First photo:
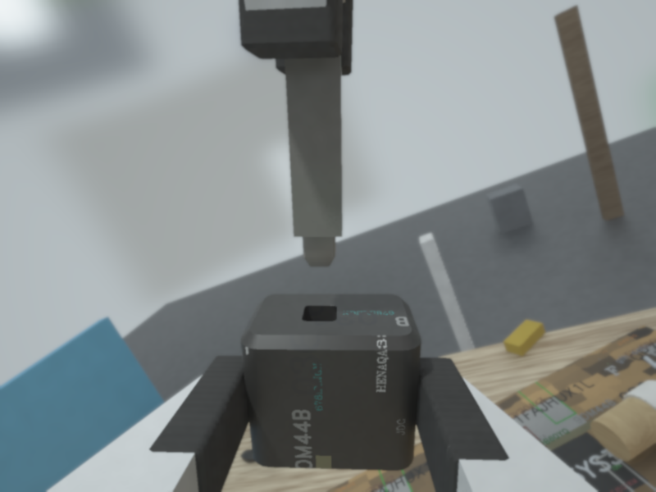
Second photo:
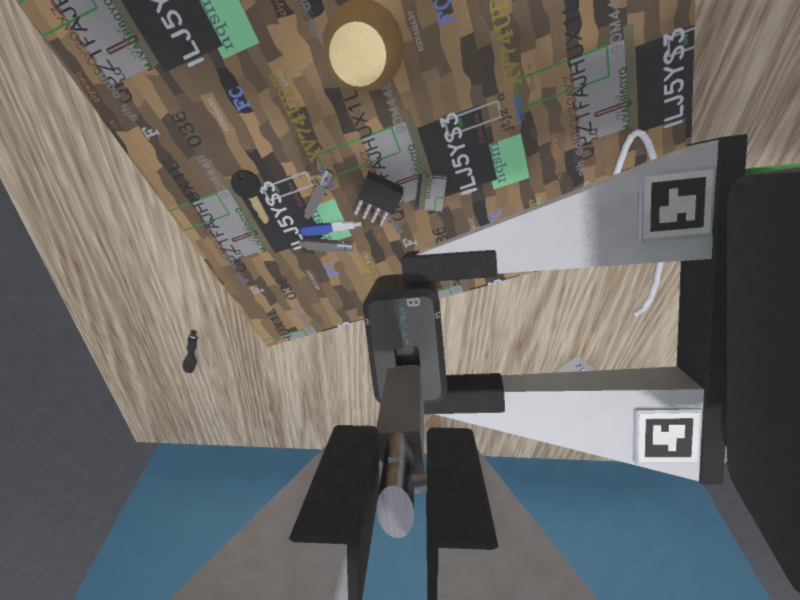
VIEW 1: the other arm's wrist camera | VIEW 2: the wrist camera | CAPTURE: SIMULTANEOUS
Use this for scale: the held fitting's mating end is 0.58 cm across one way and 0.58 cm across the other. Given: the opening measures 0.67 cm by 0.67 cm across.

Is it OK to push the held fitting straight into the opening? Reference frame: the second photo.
Yes. It's lined up and straight, so guide it straight in.

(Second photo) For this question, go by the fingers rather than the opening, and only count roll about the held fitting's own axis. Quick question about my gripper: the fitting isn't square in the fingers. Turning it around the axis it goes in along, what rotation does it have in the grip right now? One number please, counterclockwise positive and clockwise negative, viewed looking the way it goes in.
6.0°

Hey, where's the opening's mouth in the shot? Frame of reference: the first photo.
(320, 312)

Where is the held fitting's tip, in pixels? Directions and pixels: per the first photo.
(320, 263)

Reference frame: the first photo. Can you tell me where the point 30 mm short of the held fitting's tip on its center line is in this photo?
(315, 92)

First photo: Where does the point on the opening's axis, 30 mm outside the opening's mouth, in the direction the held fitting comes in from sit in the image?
(315, 158)

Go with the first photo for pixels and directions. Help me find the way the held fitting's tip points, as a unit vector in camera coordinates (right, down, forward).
[0.02, 0.96, 0.29]

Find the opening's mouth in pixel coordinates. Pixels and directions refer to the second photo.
(407, 359)

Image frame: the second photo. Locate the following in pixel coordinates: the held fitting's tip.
(406, 373)

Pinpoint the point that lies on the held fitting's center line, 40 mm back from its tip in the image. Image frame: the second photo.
(398, 473)

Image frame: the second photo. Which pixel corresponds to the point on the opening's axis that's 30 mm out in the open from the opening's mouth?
(402, 412)

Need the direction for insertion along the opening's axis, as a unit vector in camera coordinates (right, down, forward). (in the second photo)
[0.05, -0.23, 0.97]

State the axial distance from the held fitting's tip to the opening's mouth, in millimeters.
10.5 mm

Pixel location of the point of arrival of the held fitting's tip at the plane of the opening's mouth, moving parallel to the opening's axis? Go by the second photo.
(407, 357)

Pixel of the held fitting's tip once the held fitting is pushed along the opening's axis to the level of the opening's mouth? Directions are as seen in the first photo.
(321, 313)
